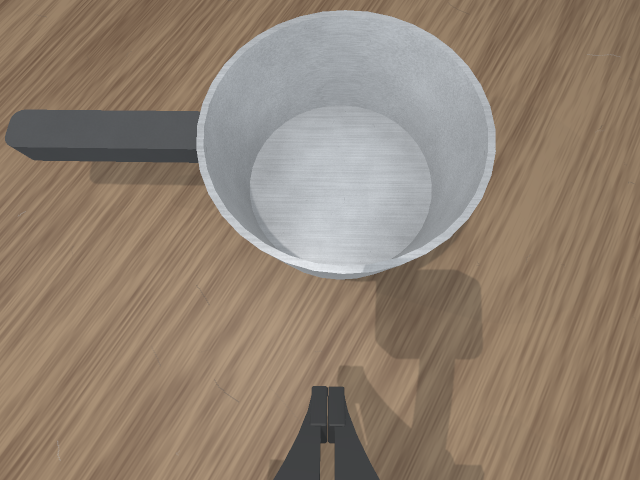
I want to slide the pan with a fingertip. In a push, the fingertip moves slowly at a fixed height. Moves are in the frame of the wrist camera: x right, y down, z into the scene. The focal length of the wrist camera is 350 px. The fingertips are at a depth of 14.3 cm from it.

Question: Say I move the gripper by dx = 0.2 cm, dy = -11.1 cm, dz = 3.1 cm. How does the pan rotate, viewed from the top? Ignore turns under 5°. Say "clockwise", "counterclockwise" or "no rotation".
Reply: no rotation

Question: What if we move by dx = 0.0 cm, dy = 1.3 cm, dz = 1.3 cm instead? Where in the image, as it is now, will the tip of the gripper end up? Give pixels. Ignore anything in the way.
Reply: (327, 411)

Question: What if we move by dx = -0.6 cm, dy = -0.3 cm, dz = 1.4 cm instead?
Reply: (312, 374)

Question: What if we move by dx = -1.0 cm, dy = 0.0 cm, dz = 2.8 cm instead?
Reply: (305, 369)

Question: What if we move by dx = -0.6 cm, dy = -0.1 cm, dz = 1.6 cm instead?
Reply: (314, 376)
